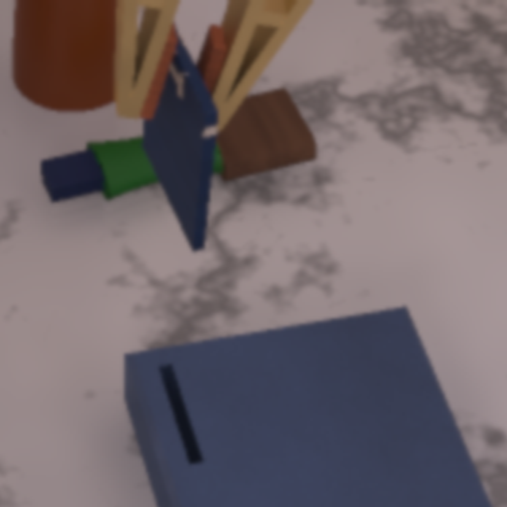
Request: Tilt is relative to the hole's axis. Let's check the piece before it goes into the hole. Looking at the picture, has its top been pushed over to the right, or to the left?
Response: Right
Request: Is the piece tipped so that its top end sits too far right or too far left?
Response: right
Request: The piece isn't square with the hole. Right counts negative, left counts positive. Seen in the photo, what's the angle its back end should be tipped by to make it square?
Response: 2°
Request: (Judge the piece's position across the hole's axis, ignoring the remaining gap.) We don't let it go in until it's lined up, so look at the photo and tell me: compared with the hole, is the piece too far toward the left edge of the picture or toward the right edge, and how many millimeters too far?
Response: Toward the left edge, 2.6 mm
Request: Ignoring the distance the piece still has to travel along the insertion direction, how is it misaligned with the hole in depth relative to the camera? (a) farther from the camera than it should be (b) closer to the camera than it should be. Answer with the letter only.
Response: a
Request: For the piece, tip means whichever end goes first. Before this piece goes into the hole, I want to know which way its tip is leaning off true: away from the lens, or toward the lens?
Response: Away from the lens
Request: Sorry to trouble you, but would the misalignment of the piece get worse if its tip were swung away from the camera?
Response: Yes
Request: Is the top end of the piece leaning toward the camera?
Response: Yes
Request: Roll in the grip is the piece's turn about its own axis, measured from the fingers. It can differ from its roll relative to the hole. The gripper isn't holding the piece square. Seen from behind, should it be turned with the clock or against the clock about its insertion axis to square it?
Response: It should be turned with the clock.
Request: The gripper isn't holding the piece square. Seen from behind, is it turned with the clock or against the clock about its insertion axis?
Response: It's turned against the clock.
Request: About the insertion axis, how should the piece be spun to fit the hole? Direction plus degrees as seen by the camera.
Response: CW 7°
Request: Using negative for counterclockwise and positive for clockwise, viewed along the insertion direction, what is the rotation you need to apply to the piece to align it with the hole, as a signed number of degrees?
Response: +7°
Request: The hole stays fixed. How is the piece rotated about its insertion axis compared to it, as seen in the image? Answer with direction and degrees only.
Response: counterclockwise 7 degrees
